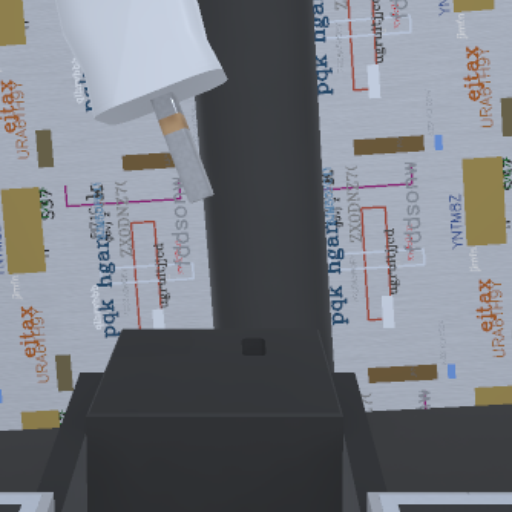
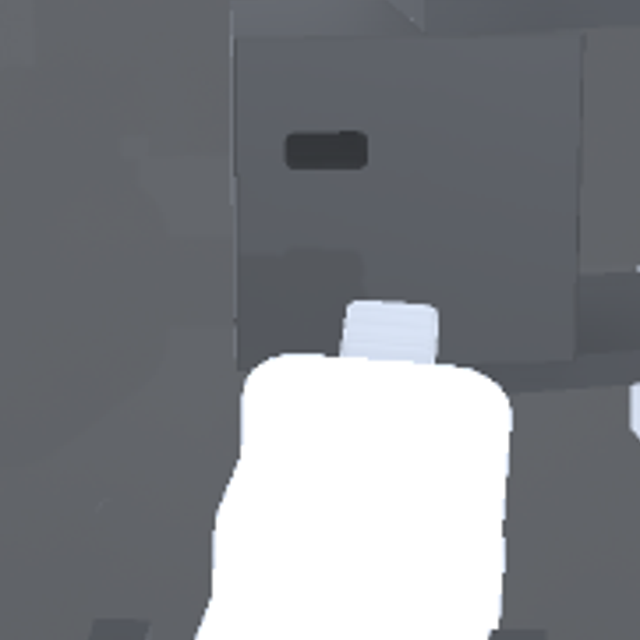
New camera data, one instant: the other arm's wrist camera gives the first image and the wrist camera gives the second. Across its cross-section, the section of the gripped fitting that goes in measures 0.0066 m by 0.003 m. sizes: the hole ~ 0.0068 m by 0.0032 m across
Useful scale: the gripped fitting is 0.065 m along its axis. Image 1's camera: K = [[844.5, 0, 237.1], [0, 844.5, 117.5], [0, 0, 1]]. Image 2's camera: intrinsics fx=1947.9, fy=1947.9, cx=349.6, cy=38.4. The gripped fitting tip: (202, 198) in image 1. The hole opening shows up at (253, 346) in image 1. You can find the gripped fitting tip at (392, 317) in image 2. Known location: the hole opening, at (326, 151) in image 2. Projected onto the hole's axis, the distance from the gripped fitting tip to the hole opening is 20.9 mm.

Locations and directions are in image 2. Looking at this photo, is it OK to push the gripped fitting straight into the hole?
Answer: No. Swing the gripped fitting's back end 15° to the right and 19° nearer to the camera, pivoting on its tip. Shift the gripped fitting 1.8 mm to the left and 7.4 mm nearer to the camera. Then slide it straight in.

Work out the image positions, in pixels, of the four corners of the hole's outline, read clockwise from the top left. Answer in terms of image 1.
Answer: (241, 338), (264, 338), (266, 356), (241, 356)

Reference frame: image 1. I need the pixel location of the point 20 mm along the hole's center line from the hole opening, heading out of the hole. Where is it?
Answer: (253, 200)

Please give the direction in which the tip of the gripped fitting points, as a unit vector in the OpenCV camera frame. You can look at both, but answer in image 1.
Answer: [0.36, 0.93, -0.09]

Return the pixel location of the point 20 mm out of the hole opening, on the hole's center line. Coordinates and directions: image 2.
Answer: (343, 224)

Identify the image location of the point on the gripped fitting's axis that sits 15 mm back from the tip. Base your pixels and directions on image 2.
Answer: (373, 469)

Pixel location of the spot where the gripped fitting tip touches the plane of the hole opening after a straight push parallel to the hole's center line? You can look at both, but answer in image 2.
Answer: (368, 229)

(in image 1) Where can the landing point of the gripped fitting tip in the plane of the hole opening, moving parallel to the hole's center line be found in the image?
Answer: (202, 356)

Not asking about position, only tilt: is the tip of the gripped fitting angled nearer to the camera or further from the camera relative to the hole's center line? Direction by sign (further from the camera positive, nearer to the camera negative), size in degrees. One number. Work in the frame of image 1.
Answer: -11

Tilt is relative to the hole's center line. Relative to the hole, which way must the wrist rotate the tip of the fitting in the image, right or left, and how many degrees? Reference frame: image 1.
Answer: Left, 21 degrees

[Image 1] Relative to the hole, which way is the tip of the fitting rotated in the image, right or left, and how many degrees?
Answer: Right, 21 degrees
